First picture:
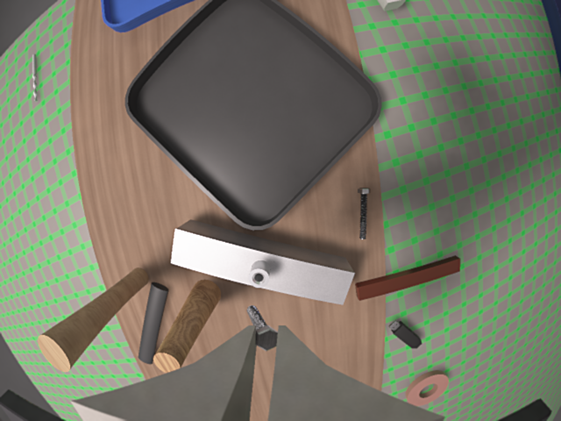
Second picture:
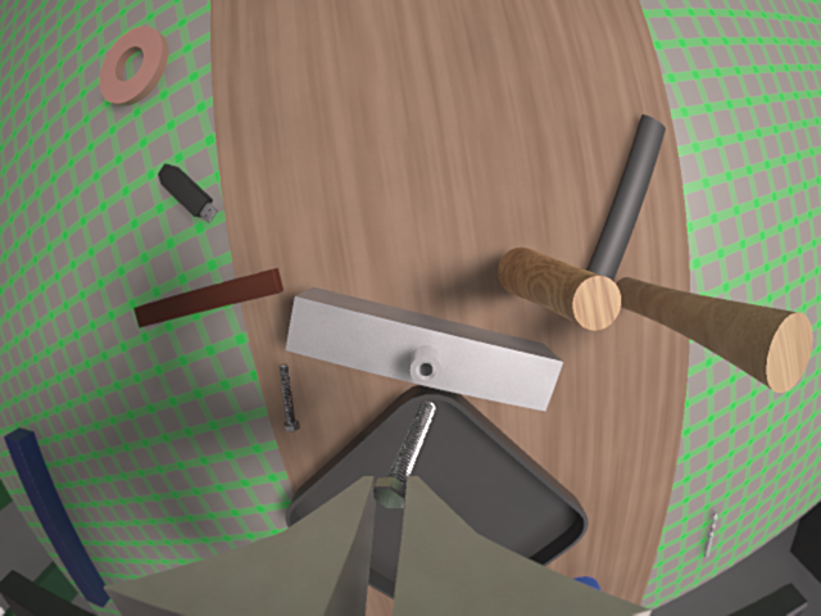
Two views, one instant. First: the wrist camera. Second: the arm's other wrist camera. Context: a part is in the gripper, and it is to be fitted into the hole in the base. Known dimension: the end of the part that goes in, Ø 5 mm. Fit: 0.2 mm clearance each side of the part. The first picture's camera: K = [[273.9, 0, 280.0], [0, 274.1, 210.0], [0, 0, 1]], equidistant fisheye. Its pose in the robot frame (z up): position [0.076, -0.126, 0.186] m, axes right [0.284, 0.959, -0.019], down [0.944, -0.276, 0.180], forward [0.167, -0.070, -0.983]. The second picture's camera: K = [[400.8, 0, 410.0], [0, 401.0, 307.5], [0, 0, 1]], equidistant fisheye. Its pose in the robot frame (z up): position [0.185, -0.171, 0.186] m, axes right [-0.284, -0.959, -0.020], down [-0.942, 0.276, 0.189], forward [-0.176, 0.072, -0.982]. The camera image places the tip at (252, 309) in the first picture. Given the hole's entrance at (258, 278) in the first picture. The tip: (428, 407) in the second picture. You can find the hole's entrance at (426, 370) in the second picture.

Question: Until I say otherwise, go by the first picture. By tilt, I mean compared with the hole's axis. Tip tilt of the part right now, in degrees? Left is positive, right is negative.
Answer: +12.1°
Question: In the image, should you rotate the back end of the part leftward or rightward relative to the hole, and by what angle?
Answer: Leftward, 12.1°
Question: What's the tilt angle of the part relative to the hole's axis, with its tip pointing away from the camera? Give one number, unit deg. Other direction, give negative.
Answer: +16.9
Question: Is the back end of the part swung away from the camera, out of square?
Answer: No
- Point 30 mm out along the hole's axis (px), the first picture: (252, 304)
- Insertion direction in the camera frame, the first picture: [0.02, -0.18, 0.98]
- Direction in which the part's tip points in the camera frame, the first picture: [-0.25, 0.06, 0.97]
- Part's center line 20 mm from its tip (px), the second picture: (408, 453)
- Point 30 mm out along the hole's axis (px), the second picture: (427, 403)
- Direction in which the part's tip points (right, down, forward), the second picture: [0.29, -0.40, 0.87]
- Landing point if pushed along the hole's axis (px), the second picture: (426, 369)
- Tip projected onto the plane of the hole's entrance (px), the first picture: (258, 279)
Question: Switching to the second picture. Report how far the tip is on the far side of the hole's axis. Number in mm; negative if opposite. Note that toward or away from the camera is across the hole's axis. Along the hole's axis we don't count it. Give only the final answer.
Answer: -0.7
